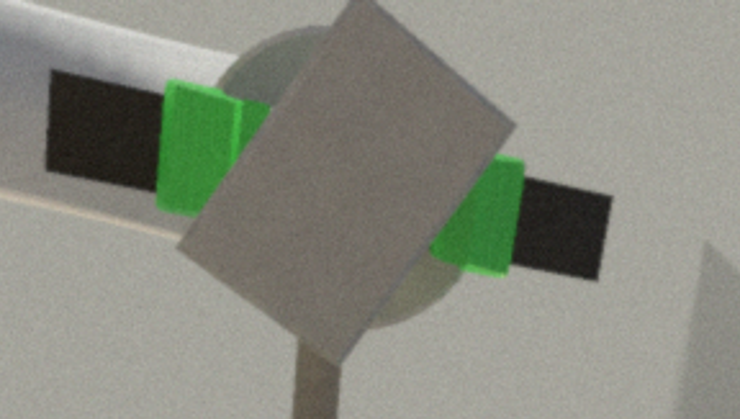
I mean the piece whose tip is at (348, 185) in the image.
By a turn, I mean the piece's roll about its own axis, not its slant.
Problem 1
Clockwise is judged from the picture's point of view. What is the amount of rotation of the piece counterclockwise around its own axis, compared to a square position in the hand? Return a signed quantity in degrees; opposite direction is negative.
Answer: -28
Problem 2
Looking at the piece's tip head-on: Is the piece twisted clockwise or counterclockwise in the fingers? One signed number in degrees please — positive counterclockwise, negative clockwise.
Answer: -28
